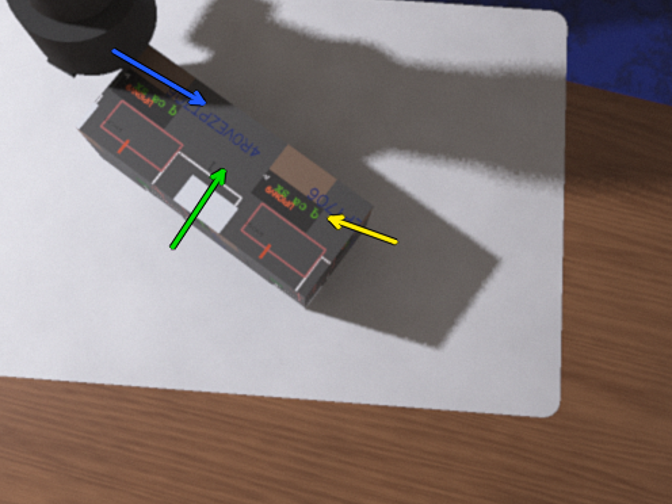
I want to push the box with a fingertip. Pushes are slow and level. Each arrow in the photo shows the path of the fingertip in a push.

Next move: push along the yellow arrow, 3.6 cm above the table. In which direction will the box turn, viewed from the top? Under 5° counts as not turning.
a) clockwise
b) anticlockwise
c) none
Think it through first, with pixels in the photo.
The push goes from [395, 242] to [330, 218].
In the photo, it goes mostly left.
The center of mass is at [227, 180].
The push's line passes through the center of mass.
Pushing left, through the center of mass, slides it with almost no turn.
Answer: c
